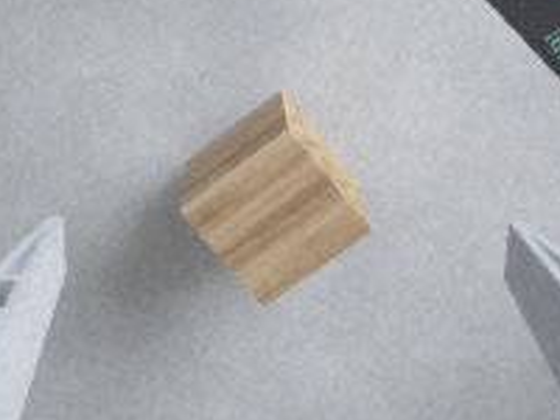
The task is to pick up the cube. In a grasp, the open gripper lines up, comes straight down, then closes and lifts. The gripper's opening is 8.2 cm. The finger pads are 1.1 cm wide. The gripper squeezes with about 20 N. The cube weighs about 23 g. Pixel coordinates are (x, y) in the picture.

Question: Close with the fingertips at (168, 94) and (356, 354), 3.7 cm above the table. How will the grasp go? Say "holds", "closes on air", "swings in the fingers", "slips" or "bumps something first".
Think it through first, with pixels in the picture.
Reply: Way in: clear.
Between the pads: nothing. They close 0.4 cm short of it.
Answer: closes on air
